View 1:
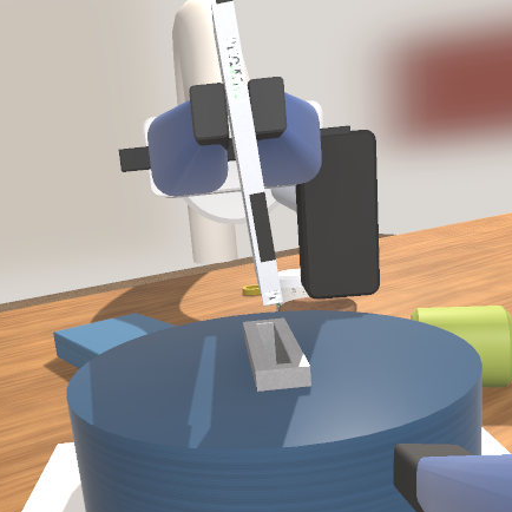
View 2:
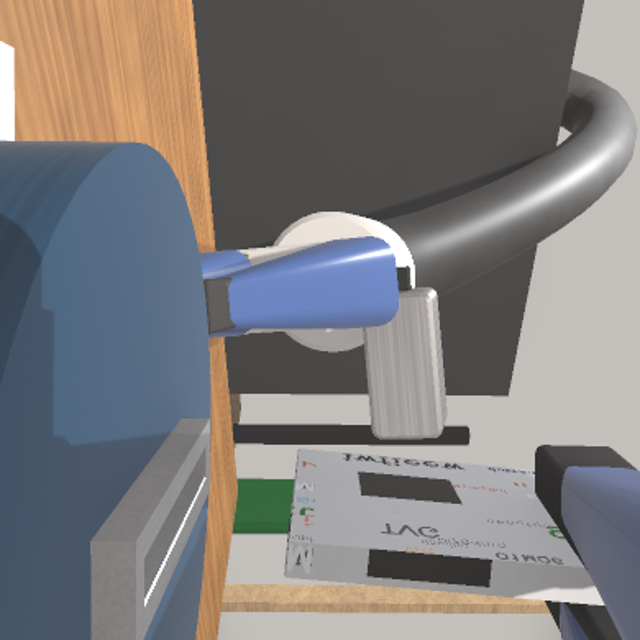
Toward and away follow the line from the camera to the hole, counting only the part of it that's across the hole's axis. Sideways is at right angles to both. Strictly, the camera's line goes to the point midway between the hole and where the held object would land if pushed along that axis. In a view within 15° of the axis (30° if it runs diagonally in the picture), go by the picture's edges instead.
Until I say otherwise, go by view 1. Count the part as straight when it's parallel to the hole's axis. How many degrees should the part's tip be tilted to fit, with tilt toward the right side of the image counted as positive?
-5.0°

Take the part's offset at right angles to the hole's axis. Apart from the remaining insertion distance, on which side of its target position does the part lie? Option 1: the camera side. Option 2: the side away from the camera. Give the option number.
1
